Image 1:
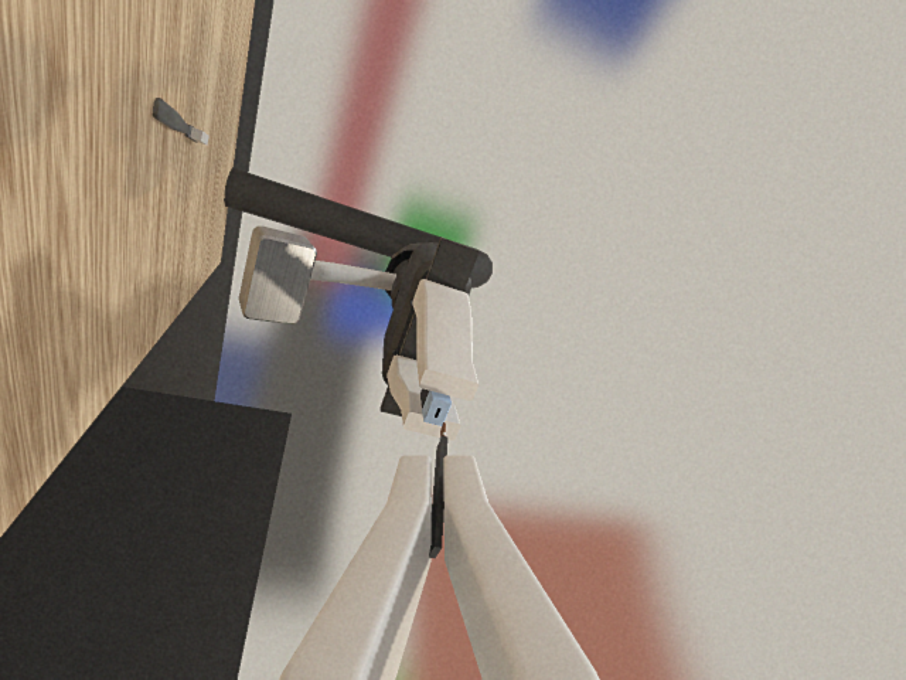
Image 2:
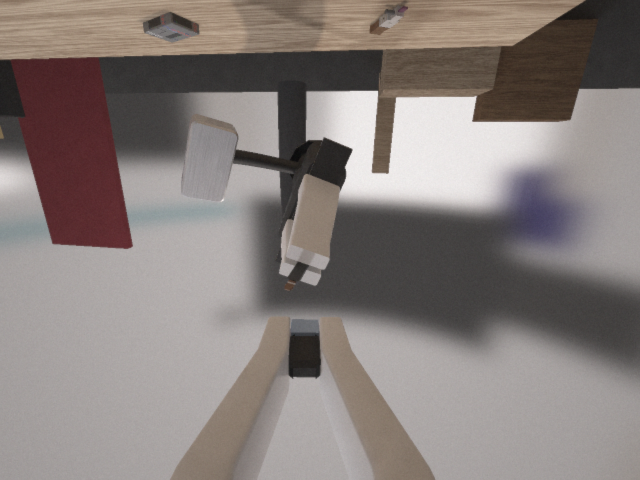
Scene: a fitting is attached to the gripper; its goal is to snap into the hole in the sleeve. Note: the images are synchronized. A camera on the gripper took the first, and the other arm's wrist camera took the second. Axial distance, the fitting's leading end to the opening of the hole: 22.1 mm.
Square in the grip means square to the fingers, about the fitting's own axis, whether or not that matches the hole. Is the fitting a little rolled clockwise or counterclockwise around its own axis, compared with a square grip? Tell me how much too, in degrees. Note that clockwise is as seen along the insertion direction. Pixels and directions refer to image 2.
Can't tell exactly from this view: probably between 43° clockwise and 12° clockwise. I'd look again from closer, or from another side.
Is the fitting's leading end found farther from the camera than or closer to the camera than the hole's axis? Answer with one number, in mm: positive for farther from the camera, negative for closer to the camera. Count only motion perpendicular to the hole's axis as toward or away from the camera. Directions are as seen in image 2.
-3.2
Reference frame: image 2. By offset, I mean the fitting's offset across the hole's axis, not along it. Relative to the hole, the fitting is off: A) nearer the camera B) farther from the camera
A
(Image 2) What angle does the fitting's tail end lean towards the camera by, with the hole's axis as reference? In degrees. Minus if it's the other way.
5
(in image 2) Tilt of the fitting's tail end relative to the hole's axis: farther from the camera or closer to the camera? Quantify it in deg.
Closer, 5°
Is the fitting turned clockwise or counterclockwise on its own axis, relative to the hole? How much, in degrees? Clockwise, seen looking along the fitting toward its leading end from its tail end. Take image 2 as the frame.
Hard to tell from this view: somewhere between 3° clockwise and 28° counterclockwise. I'd look again from closer, or from another side.
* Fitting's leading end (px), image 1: (443, 424)
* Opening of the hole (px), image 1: (437, 412)
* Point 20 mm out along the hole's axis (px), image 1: (443, 444)
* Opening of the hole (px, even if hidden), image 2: (304, 326)
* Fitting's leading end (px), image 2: (287, 289)
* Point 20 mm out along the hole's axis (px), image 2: (305, 298)
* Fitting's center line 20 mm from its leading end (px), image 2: (300, 268)
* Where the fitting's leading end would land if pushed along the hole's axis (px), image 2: (283, 319)
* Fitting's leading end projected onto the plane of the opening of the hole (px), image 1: (436, 391)
